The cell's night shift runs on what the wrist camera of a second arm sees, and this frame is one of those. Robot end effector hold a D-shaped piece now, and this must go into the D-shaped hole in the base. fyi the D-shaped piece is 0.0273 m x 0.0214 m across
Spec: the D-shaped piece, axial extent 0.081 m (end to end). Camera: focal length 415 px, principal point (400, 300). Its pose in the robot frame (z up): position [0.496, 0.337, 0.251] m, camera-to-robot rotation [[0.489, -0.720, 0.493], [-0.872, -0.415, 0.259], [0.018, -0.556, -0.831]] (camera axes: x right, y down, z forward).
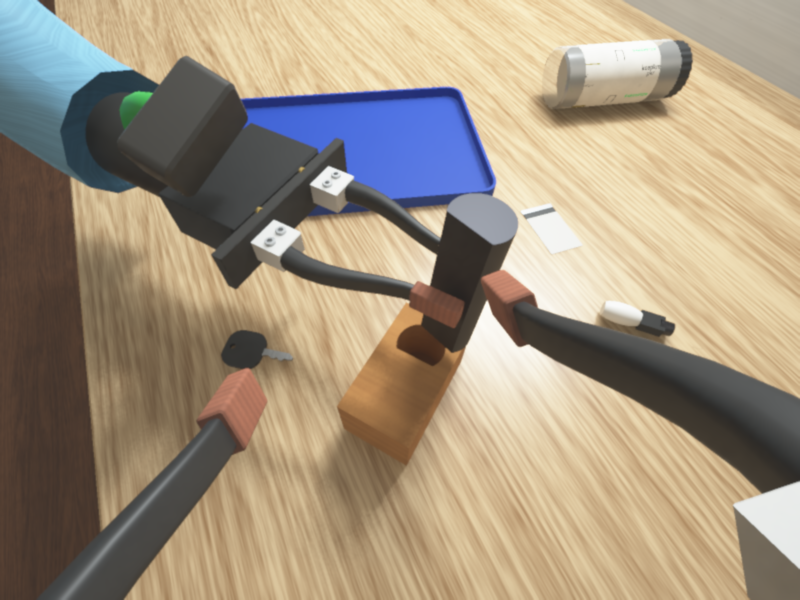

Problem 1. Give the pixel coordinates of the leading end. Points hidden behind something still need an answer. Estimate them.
(445, 330)
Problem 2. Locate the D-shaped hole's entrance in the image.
(421, 345)
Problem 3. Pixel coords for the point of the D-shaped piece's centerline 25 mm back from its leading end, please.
(454, 303)
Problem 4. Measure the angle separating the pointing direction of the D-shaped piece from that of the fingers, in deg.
92 deg
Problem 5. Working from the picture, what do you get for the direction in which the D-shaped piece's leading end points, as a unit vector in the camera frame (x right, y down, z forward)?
[-0.08, 0.58, 0.81]
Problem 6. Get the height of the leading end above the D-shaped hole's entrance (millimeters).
20.0 mm
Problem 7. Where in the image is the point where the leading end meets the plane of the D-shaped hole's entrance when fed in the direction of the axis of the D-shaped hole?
(441, 347)
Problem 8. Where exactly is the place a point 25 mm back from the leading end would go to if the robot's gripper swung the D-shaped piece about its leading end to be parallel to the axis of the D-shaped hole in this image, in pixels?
(451, 304)
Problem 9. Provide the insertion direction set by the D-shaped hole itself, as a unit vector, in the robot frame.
[0.00, 0.00, -1.00]
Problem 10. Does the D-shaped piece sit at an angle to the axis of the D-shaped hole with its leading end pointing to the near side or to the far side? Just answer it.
near side
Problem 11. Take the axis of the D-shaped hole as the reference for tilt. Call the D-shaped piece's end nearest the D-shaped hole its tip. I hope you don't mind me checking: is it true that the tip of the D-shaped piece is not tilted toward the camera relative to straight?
No
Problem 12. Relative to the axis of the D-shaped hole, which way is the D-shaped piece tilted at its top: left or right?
right
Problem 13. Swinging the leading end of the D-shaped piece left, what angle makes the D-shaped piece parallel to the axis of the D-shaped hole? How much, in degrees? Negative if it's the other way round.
-3
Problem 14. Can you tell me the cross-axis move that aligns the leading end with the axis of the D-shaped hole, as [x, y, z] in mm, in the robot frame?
[-4.8, 11.0, 0.0]
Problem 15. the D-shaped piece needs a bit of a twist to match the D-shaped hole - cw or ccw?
ccw
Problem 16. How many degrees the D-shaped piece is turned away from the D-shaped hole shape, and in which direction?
17° clockwise
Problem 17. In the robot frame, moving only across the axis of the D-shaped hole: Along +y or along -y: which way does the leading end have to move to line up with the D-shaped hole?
+y
